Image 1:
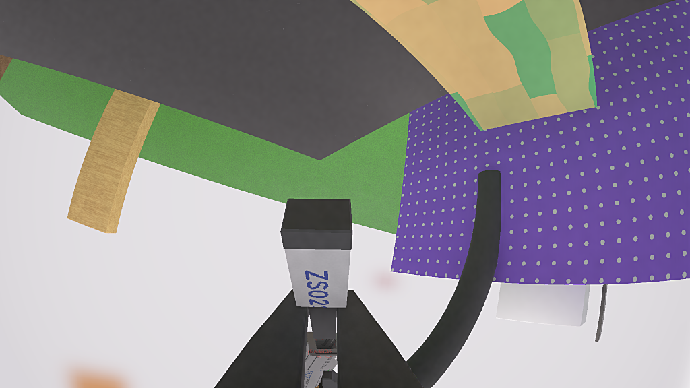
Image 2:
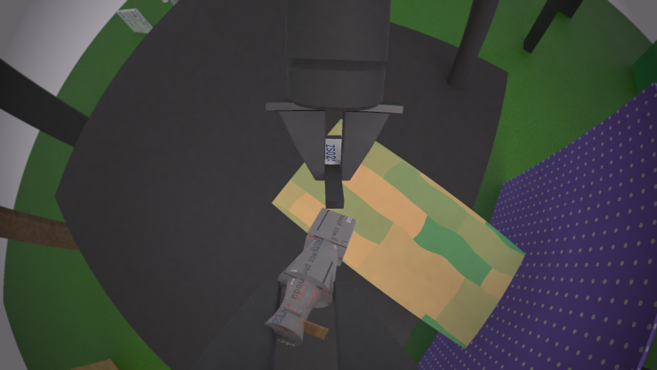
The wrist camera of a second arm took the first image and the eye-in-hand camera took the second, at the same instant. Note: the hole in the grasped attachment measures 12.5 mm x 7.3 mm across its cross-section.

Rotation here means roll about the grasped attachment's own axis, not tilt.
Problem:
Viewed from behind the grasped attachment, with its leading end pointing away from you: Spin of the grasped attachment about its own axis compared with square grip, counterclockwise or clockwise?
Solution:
Clockwise
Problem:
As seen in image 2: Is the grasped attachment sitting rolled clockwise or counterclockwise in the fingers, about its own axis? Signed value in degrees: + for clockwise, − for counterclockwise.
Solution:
+11.8
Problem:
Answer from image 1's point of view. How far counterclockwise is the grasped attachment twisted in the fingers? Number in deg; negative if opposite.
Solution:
+11.8
